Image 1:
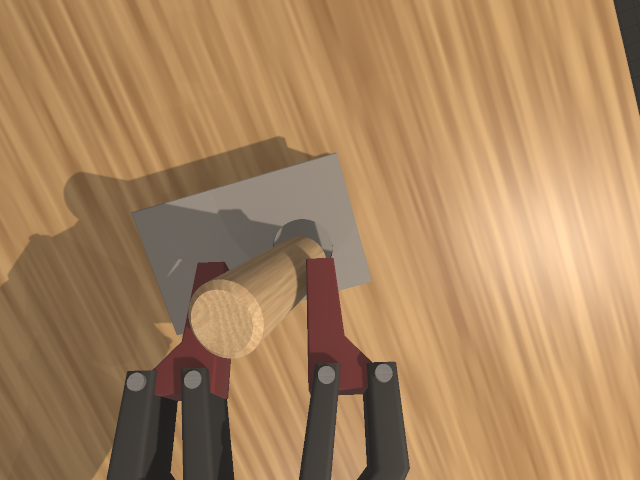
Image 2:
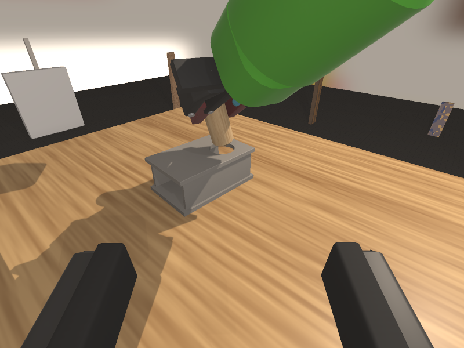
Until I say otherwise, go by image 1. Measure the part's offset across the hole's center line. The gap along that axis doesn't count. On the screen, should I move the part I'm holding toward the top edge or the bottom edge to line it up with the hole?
top

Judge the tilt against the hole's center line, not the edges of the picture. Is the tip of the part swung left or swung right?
It's swung right.

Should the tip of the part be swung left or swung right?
It should be swung left.

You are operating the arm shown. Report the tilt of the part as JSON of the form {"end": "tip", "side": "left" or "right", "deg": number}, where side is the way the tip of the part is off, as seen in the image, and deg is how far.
{"end": "tip", "side": "right", "deg": 15}
